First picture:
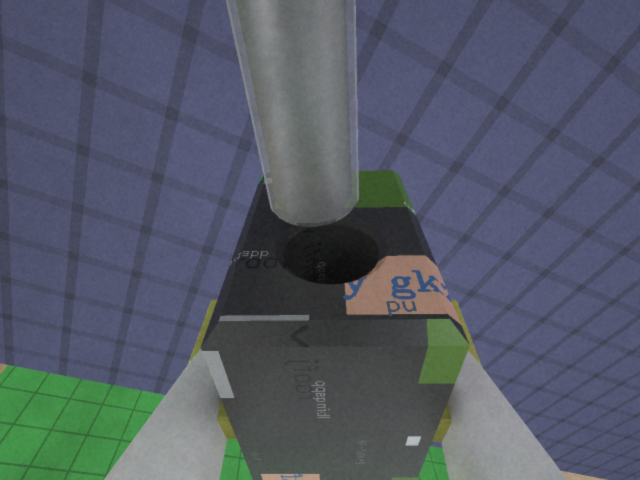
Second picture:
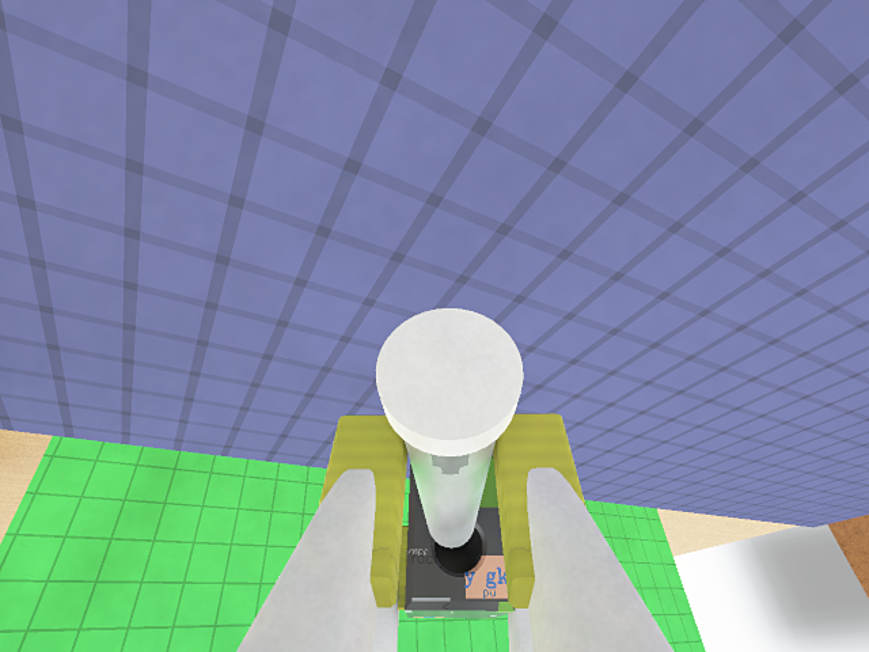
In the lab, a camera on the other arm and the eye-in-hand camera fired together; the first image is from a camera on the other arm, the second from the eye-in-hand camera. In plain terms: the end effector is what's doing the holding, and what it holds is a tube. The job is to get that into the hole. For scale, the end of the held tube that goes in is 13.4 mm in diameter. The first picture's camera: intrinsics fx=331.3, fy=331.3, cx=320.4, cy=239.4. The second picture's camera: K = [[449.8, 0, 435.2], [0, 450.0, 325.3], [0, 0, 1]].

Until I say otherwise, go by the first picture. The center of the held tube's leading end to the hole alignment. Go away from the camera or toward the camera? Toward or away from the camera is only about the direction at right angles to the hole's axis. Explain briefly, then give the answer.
Tip at (314, 202), hole at (331, 245)
Gap along the axis ≈ 4.2 mm
Pushed straight in, it lands at (315, 225)
Its miss has a component of 19.9 px away from the camera
Scale that way ≈ 3.79 px/mm
Offset = 19.9 / 3.79 = 5.3 mm
Answer: Toward
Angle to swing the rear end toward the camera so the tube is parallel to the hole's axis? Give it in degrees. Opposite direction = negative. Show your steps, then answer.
Tip at (314, 202)
20 mm back along its center line: (297, 55)
If it were straight, that would be at (308, 53)
The difference has a component of 1.1 px toward the camera
At about 1.29 px/mm, that's 1.1 / 1.29 = 0.9 mm
Its rear end leans asin(0.9 / 20) = 3° that way, so its tip points away from the camera
Answer: -3
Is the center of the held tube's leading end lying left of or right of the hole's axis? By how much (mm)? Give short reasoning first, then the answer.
Tip at (314, 202), hole at (331, 245)
Gap along the axis ≈ 4.2 mm
Pushed straight in, it lands at (315, 225)
Its miss has a component of 14.9 px left
Scale that way ≈ 6.5 px/mm
Offset = 14.9 / 6.5 = 2.3 mm
Answer: Left, 2.3 mm
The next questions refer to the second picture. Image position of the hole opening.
(458, 545)
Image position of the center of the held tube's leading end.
(451, 522)
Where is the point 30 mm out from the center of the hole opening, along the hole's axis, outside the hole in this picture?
(467, 521)
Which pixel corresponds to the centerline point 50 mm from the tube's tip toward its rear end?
(450, 478)
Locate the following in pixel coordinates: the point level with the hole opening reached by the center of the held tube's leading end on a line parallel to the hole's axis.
(450, 525)
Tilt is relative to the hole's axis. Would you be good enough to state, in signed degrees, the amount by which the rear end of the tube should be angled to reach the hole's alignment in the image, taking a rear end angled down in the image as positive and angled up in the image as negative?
-3°
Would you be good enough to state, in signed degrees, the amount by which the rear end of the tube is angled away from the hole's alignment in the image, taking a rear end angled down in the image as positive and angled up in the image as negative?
+3°
